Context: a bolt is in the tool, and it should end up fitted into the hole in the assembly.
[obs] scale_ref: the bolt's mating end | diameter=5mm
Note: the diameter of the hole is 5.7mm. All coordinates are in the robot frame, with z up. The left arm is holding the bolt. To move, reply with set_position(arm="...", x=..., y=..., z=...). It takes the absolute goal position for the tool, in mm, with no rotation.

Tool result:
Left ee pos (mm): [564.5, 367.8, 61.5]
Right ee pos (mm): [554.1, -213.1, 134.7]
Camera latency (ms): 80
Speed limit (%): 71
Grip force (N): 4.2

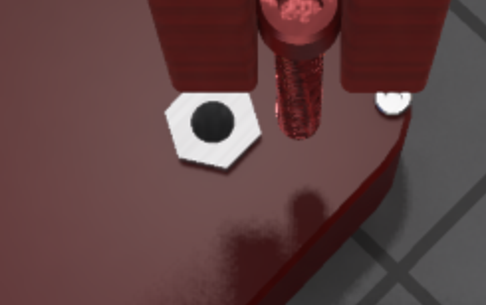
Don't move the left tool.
set_position(arm="left", x=564.5, y=367.8, z=61.5)
